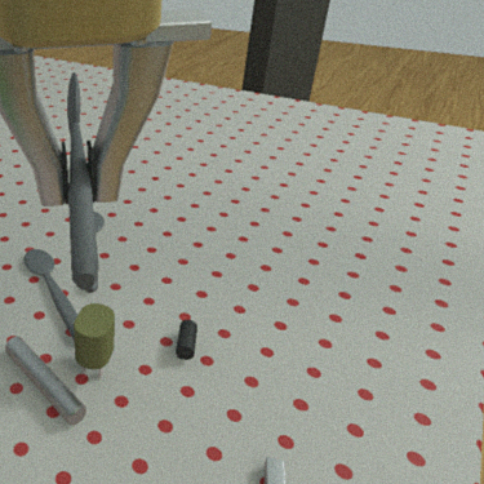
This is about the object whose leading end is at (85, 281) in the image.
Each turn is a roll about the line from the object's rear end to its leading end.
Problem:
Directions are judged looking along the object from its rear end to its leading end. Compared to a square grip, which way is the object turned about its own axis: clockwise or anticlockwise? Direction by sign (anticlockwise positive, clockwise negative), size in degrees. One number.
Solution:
5
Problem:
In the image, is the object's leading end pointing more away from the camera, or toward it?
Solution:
Toward
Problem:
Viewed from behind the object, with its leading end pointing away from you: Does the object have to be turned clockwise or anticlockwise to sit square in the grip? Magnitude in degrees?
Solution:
5° clockwise
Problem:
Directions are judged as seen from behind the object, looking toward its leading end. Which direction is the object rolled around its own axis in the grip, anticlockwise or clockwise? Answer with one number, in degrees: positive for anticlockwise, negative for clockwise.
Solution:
5
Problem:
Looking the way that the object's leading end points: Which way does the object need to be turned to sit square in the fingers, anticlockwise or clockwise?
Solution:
Clockwise
